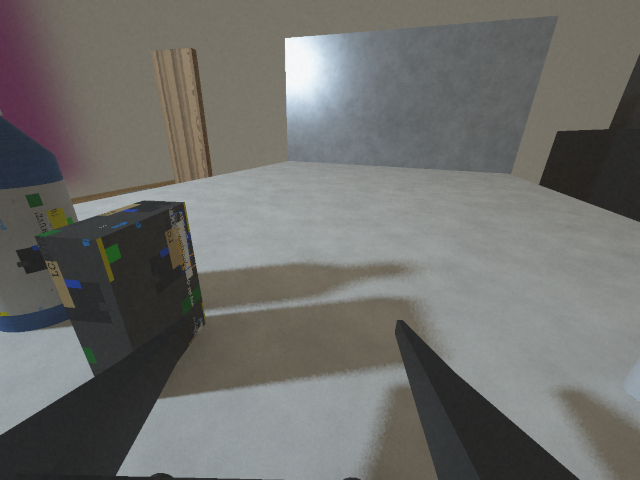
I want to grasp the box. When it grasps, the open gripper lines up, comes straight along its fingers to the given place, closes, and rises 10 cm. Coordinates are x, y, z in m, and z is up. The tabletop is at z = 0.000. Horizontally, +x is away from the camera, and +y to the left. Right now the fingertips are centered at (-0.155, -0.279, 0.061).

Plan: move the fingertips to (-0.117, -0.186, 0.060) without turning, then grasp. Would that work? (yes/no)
yes

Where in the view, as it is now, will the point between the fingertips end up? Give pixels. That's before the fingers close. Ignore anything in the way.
(144, 277)

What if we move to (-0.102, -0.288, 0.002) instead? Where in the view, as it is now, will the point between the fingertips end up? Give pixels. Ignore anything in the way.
(314, 338)

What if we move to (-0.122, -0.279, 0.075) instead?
(300, 261)
